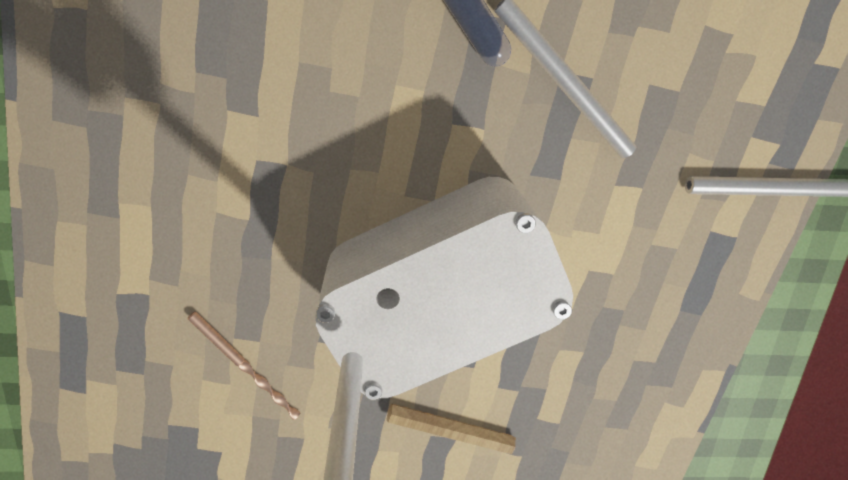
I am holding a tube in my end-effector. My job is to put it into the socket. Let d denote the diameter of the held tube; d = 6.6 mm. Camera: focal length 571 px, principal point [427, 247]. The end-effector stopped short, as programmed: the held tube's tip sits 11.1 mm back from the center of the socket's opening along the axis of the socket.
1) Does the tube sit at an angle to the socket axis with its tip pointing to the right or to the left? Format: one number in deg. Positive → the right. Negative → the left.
+0.7
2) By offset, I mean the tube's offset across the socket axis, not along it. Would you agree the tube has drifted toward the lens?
No
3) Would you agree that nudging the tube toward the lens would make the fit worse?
No
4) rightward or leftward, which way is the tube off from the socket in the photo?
leftward
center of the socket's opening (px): [388, 298]
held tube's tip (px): [352, 361]
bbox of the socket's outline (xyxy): [376, 288, 399, 309]
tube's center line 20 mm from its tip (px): [347, 403]
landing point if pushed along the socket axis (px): [354, 341]
